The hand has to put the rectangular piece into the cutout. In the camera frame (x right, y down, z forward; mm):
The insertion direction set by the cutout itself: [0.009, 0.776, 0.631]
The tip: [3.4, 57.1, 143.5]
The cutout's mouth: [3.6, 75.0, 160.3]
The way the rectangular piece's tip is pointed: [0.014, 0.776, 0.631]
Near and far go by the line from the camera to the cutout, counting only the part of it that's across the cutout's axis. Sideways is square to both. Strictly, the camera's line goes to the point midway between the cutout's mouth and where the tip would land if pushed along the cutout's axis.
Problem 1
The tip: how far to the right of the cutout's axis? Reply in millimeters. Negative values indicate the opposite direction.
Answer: 0.1
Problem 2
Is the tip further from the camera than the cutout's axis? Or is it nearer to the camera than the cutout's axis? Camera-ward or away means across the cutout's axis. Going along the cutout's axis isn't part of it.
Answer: nearer
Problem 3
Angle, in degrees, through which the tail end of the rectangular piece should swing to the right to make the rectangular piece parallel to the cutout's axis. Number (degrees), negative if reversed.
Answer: 0.3
